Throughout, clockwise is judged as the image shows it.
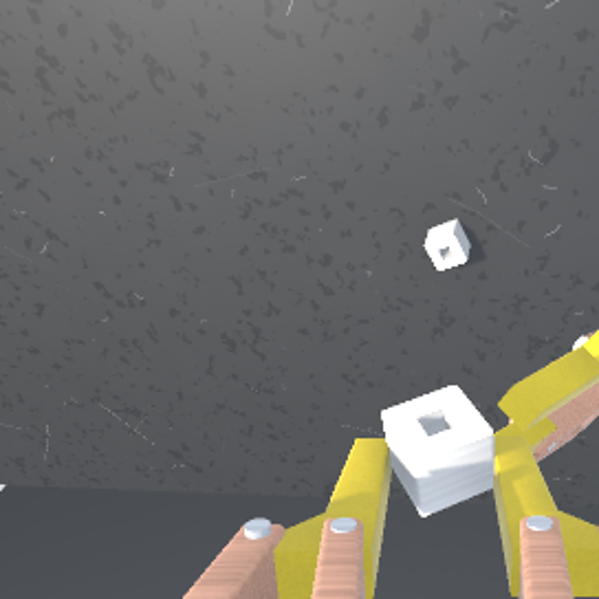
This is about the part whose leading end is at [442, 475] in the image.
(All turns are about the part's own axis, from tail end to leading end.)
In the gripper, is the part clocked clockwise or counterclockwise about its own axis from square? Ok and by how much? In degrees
counterclockwise, 25°
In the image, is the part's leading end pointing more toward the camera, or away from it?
away
